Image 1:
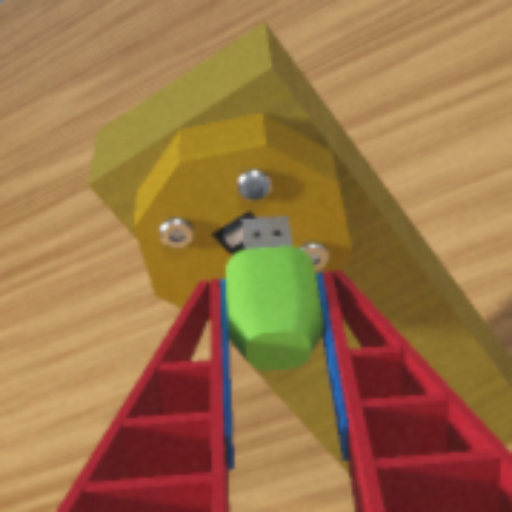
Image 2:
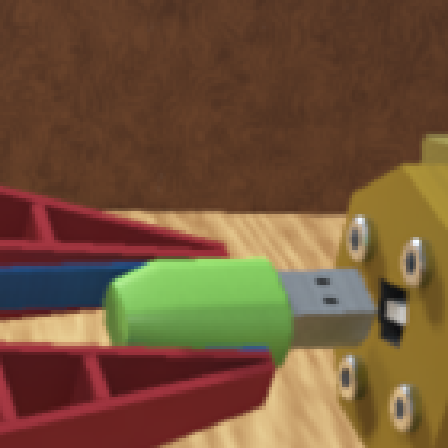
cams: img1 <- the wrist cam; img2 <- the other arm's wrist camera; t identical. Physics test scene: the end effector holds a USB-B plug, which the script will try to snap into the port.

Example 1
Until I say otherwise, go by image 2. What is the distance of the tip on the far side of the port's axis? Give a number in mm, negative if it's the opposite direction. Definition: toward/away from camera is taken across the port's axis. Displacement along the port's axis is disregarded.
-6.2
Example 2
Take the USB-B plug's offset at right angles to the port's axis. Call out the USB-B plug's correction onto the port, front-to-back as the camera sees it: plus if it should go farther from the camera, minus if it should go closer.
+6.2 mm
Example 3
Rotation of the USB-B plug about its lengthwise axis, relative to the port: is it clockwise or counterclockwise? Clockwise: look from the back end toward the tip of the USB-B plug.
Clockwise
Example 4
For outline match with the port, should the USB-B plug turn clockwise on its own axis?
No
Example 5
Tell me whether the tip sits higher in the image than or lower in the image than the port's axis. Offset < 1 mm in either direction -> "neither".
neither
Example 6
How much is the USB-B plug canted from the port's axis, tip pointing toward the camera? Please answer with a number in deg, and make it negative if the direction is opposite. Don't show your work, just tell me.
0
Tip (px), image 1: (266, 234)
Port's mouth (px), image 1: (242, 236)
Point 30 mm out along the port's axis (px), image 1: (249, 337)
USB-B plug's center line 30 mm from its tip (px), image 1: (277, 339)
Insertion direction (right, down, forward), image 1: [-0.08, -0.47, 0.88]
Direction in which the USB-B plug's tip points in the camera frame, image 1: [-0.08, -0.47, 0.88]
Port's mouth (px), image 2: (391, 313)
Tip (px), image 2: (360, 310)
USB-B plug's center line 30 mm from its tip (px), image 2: (137, 319)
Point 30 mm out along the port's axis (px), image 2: (174, 322)
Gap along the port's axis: 7.2 mm
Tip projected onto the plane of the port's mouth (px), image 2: (412, 308)
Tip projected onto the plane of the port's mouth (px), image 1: (263, 213)
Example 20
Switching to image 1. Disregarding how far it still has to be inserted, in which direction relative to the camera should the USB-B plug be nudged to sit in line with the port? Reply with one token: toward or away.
away
